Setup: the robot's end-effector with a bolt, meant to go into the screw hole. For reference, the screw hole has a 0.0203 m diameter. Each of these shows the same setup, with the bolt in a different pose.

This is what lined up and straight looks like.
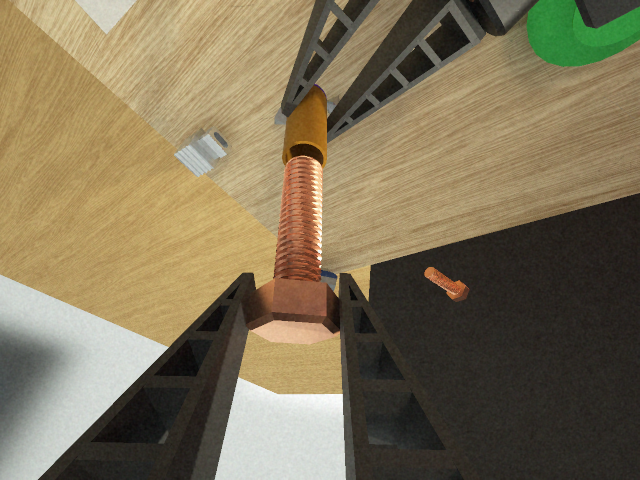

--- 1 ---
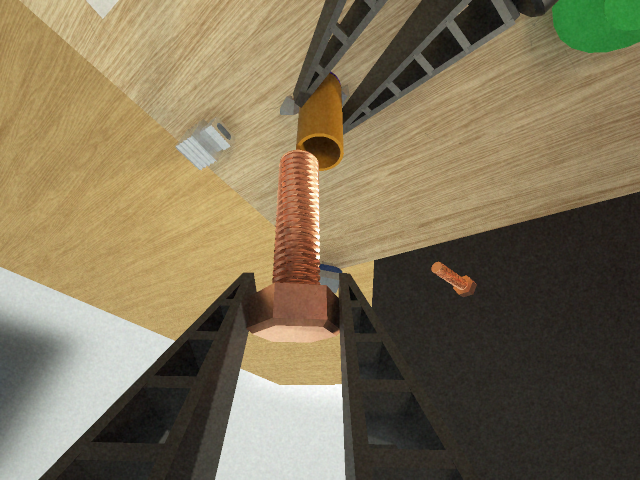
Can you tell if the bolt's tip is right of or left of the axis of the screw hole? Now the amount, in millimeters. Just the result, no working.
Left, 10 mm

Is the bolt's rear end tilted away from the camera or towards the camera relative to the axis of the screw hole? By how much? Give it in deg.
Away, 2 degrees
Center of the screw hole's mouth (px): (319, 153)

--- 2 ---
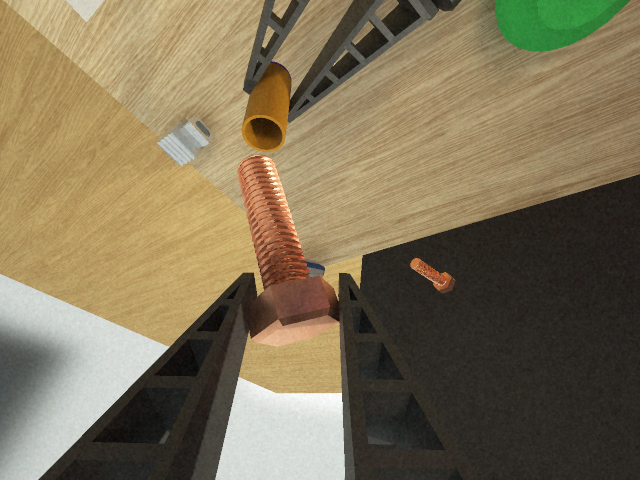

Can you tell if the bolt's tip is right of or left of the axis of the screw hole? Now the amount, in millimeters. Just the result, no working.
Left, 1 mm
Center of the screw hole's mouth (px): (263, 134)

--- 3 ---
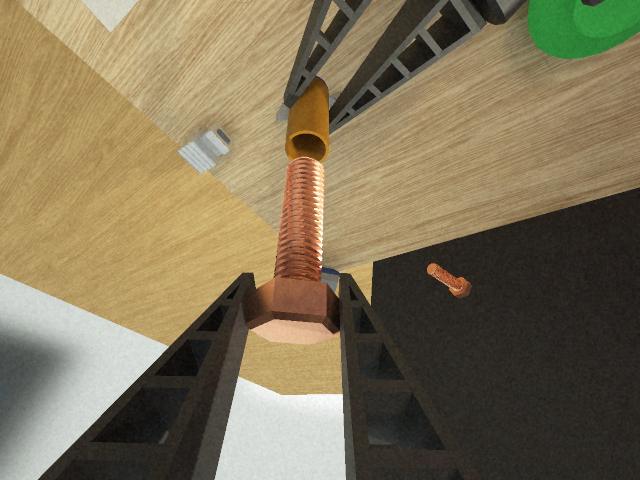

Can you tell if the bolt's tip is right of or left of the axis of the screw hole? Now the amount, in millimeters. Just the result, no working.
0 mm

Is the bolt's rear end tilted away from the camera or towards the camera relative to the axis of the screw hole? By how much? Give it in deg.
0 degrees
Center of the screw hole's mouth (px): (306, 149)

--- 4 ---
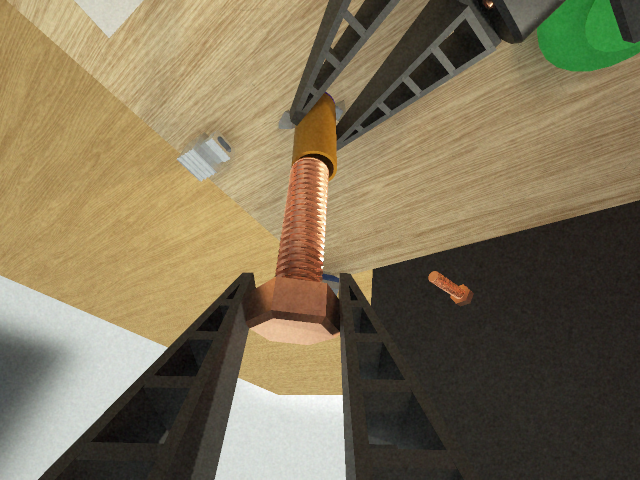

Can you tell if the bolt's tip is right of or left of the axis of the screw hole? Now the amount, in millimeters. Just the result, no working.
Left, 2 mm

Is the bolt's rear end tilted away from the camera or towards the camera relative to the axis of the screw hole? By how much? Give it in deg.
Towards, 1 degree
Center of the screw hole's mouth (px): (314, 169)
